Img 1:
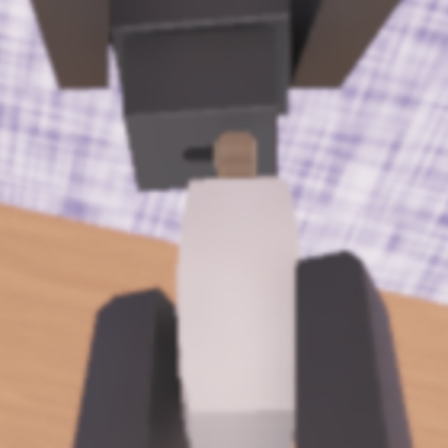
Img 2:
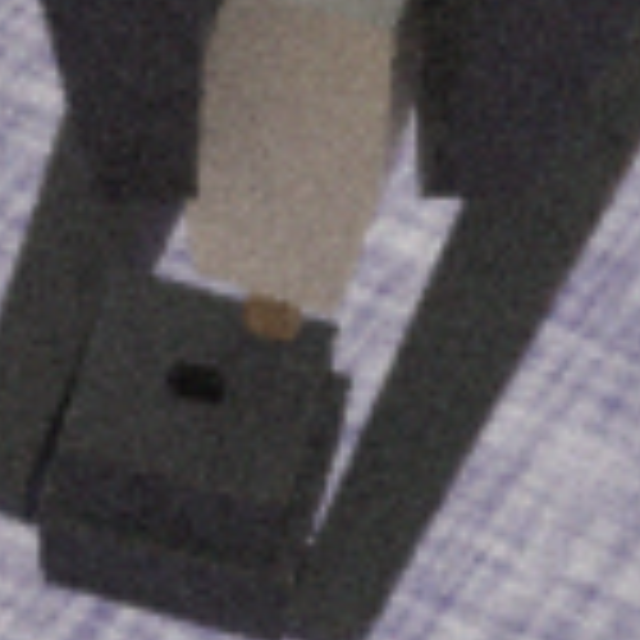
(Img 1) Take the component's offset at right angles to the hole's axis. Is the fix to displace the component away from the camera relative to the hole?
Yes
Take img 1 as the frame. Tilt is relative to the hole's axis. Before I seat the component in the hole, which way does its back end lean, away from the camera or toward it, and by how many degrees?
Toward the camera, by 8 degrees.
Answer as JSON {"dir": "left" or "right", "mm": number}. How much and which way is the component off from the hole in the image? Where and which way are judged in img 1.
{"dir": "right", "mm": 3.4}
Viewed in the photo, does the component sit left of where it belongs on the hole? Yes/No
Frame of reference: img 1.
No
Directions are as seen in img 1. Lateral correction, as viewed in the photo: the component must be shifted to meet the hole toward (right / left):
Left
